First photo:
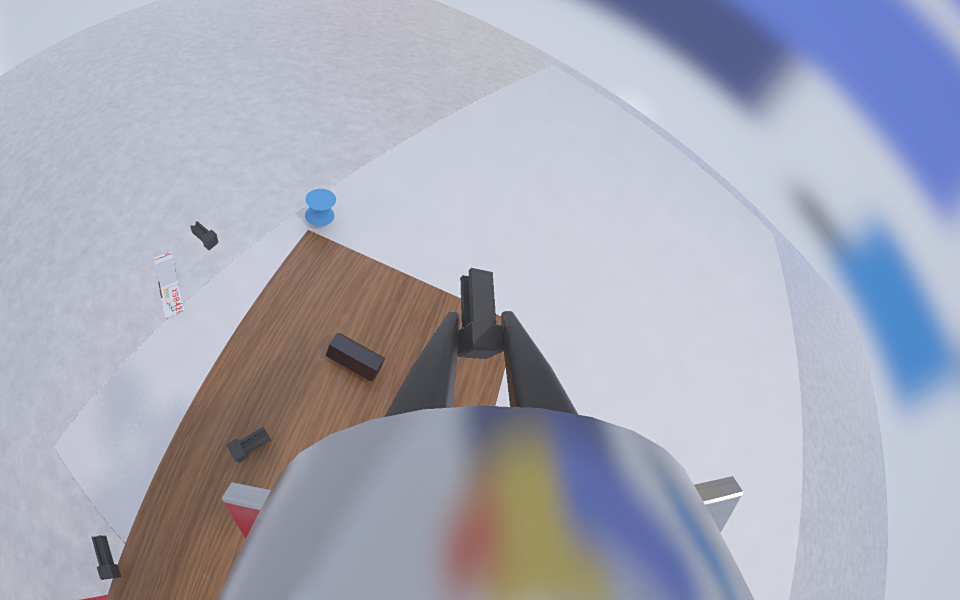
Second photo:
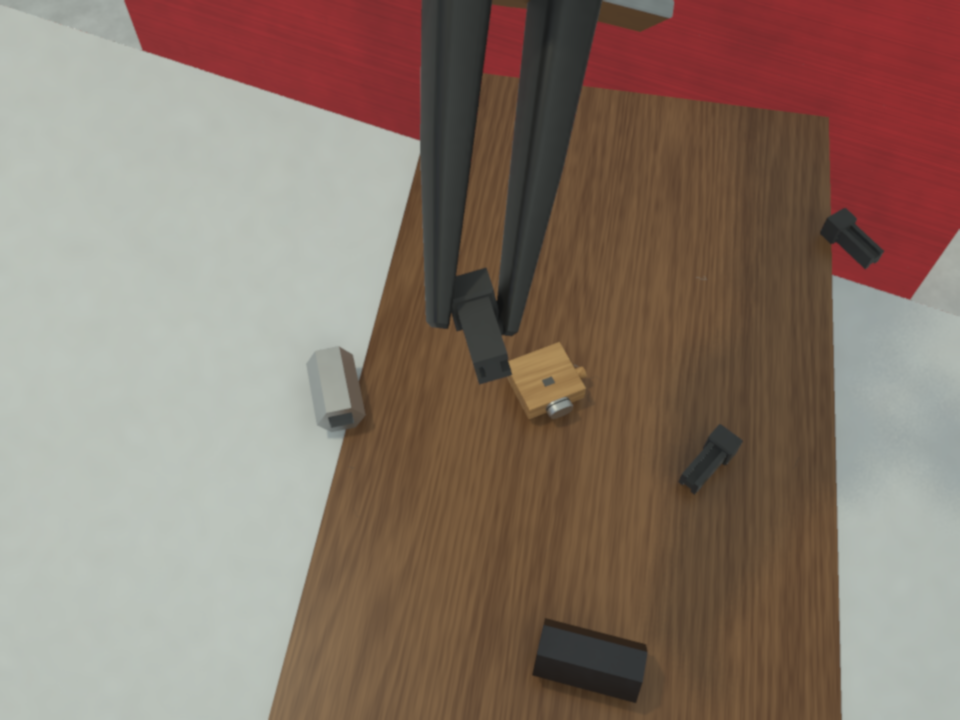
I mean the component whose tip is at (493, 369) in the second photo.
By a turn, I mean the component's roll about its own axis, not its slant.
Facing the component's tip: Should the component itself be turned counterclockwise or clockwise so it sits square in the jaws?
clockwise
